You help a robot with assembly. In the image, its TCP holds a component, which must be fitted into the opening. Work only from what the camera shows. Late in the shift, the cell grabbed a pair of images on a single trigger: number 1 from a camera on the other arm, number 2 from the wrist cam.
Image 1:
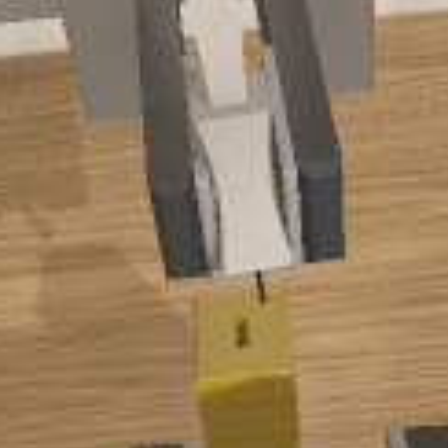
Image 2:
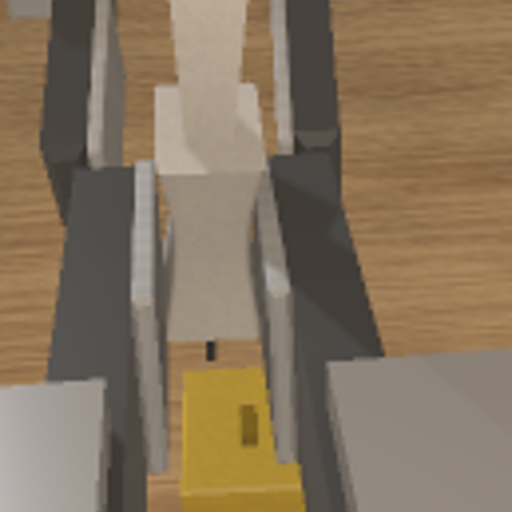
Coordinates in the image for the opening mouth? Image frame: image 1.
(241, 332)

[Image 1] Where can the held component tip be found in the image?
(261, 293)

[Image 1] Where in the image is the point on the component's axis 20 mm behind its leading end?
(238, 156)

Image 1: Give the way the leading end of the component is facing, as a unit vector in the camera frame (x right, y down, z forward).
[0.11, 0.78, 0.62]

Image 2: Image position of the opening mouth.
(249, 423)

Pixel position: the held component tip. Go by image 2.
(210, 342)

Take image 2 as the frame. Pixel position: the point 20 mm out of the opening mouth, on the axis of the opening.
(239, 267)

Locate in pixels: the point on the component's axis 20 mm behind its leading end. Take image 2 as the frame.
(208, 193)

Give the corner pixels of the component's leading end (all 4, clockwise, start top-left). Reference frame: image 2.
(204, 323), (213, 323), (216, 362), (207, 363)

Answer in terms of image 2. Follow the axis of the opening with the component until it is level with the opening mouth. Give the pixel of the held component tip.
(215, 407)

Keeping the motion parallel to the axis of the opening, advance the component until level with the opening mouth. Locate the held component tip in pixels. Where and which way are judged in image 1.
(267, 342)

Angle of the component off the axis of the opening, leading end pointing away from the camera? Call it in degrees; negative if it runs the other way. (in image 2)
8

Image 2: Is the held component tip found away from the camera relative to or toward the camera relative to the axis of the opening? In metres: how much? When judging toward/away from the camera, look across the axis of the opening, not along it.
0.003 m away

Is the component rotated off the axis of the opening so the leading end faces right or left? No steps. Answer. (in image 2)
left

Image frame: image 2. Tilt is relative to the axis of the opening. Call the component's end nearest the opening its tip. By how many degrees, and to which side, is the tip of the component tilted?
3° to the left

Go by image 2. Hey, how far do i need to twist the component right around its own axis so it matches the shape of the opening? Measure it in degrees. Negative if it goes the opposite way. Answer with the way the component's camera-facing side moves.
-2

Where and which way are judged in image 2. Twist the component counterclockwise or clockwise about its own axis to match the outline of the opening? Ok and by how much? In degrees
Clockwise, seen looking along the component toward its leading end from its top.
2° clockwise

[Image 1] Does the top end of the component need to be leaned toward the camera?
Yes
